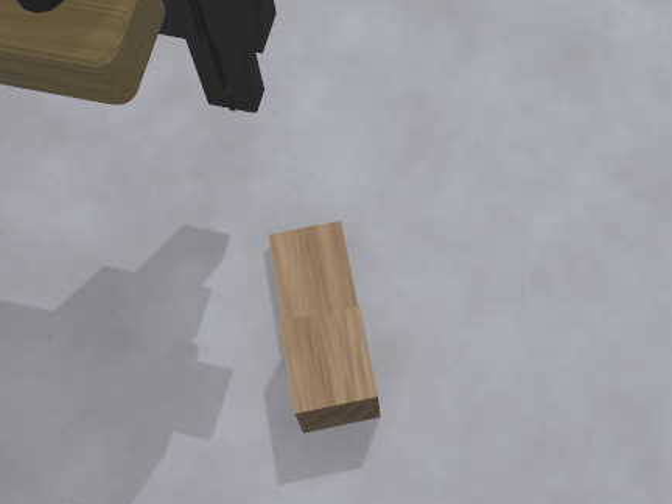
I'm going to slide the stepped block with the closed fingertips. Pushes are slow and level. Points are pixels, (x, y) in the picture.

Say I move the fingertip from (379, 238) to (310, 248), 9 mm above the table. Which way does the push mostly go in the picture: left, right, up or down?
left

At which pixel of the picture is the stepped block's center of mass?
(326, 343)

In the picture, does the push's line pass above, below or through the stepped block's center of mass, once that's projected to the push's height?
Above it

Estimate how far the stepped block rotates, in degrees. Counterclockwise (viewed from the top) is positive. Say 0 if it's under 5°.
24
